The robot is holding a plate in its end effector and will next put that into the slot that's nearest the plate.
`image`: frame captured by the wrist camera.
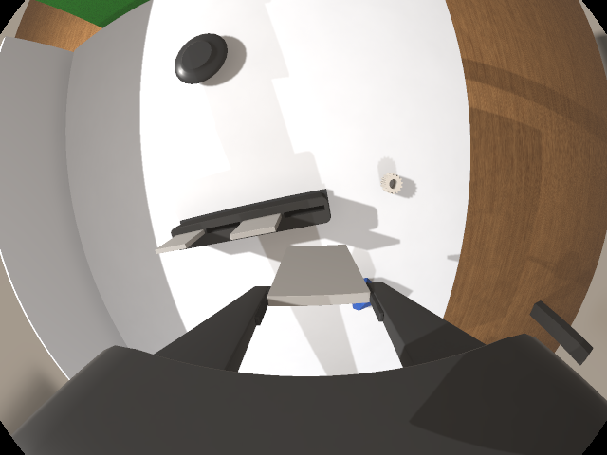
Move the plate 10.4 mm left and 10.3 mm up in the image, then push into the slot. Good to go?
Not yet. Tilt the plate's tail end 6 deg down in the image, pivoting on its tip. Roll it 8 deg counterclockwise, as seen from its tail end. Then make that move, and guide it straight in.
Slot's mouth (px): (304, 211)
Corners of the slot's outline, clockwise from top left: (283, 212), (324, 204), (325, 210), (284, 218)
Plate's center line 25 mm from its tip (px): (317, 259)

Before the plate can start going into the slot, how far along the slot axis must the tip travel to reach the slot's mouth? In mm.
Hard to tell when looking along the axis: roughly 79 to 105 mm. A look from the side would help.
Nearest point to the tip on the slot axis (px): (303, 236)
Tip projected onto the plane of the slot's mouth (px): (313, 220)
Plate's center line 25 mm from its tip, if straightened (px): (318, 263)
